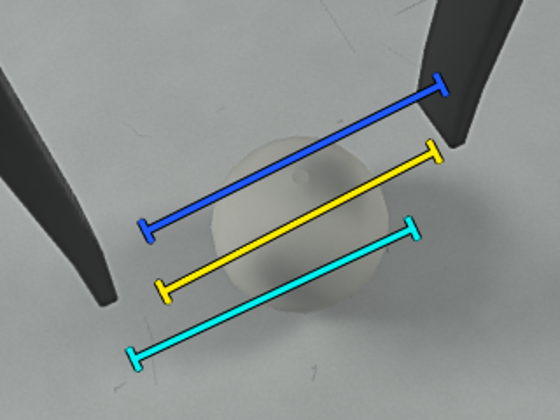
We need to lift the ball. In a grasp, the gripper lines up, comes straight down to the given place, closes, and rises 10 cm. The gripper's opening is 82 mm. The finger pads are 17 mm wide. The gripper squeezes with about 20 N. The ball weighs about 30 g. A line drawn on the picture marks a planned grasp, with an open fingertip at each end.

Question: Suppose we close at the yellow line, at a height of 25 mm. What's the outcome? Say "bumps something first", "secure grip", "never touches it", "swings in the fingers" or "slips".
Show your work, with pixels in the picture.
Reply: Open fingertips: [163, 291] and [434, 151]
Way in: clear.
The fingers overlap it by 21 mm from their tips.
Width at the pads: 44 mm
Once gripped, the pads press on it about 10° from head-on.
Weight: about 30 g
Center of mass: [300, 224], 1 mm horizontally from the middle of where it's gripped
The pads can hold that.
Answer: secure grip
